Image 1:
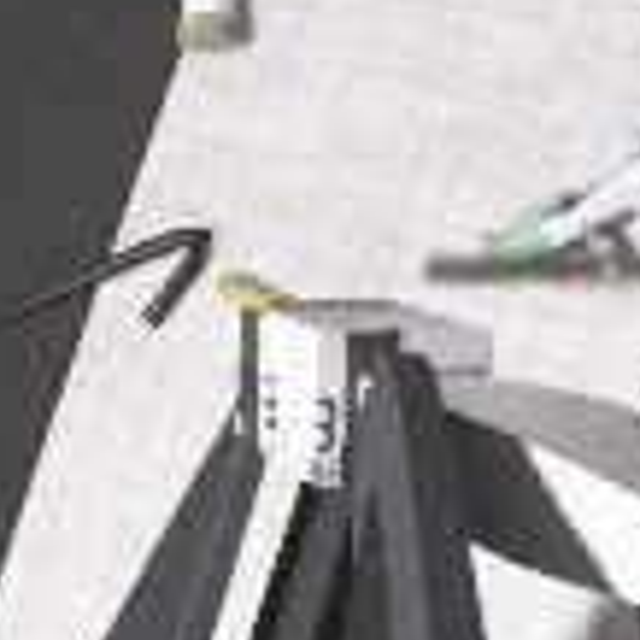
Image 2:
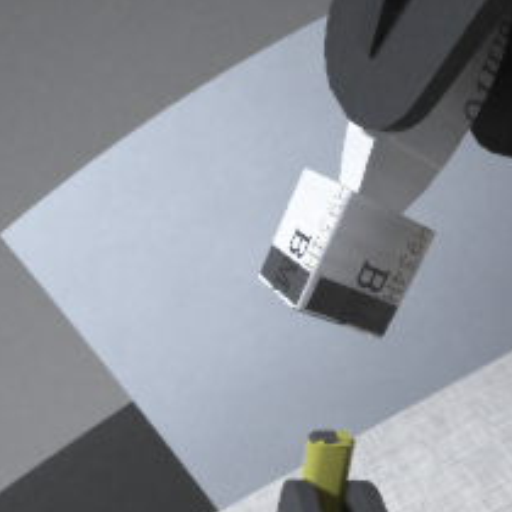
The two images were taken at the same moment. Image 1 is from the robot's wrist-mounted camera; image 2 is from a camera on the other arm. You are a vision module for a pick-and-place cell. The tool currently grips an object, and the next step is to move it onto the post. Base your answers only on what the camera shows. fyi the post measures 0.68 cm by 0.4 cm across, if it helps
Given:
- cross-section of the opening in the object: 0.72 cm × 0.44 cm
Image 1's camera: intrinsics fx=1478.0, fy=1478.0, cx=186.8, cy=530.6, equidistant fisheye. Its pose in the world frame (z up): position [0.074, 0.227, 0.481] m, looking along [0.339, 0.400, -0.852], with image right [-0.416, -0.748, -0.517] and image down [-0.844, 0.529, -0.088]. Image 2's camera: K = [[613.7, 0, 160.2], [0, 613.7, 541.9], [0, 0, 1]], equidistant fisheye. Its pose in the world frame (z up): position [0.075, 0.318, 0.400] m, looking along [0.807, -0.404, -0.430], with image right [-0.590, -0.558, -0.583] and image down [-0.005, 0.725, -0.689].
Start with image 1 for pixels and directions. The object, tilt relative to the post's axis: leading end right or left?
Left

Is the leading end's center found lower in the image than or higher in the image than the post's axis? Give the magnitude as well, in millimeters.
0.6 mm higher

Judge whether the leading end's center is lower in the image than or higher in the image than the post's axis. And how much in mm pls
0.6 mm higher

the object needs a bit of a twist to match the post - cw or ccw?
cw

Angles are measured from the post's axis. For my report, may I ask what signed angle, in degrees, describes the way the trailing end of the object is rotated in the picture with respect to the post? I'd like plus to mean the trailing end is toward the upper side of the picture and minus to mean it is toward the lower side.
-5°

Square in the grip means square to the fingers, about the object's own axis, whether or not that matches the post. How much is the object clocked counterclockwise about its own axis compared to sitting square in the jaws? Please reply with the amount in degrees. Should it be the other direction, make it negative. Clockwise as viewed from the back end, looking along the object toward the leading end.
-1

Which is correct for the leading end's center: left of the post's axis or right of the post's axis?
Left
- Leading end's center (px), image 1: x=317, y=368
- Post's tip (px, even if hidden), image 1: x=341, y=356
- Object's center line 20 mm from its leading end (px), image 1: x=439, y=422
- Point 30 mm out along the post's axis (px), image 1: x=394, y=392
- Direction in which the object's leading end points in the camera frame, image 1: [-0.33, -0.28, 0.90]
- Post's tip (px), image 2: x=332, y=435
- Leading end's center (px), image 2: x=319, y=307
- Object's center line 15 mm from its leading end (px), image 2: x=371, y=198
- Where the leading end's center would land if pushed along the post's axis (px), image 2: x=303, y=436
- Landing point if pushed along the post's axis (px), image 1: x=295, y=349

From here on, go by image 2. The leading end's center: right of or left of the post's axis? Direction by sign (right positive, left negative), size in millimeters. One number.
-3.9

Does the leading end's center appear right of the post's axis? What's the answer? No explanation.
No
